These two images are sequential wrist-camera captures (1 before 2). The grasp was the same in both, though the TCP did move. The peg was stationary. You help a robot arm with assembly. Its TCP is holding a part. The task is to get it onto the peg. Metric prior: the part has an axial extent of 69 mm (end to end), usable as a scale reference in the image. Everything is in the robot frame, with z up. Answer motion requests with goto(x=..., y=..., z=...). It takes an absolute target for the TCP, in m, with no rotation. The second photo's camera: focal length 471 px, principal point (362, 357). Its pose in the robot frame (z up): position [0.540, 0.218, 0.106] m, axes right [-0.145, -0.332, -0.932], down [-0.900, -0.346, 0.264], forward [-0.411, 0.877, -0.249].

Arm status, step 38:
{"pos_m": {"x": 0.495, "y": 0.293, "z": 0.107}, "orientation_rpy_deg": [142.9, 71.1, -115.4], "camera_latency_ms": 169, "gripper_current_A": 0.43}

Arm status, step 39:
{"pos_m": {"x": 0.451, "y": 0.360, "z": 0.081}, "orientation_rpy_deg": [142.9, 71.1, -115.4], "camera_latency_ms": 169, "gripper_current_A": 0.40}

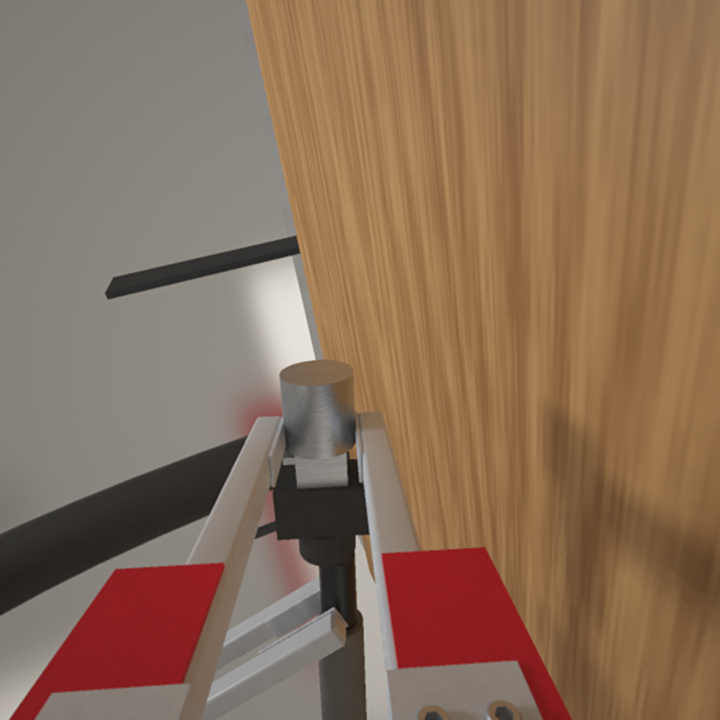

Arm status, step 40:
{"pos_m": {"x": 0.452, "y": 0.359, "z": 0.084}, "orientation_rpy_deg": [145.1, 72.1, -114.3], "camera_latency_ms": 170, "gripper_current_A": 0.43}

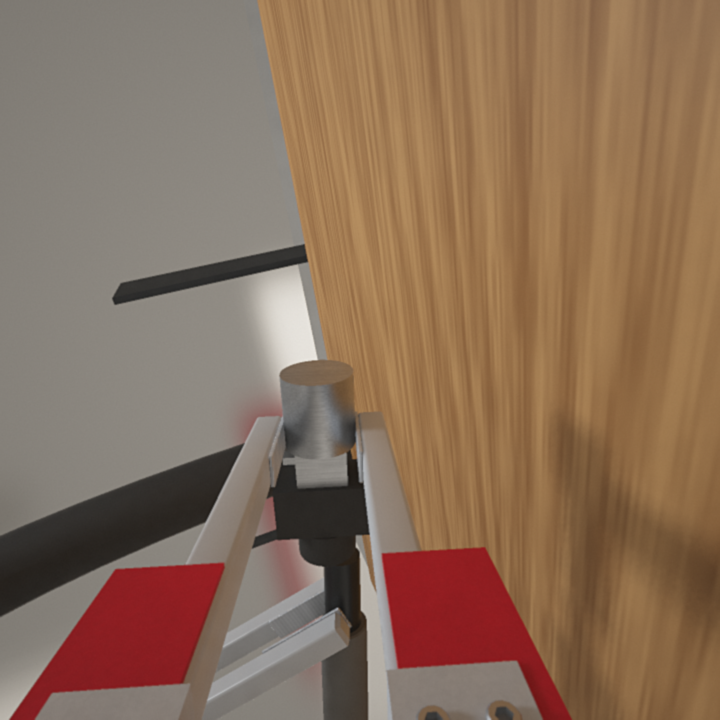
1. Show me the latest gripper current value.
0.43 A
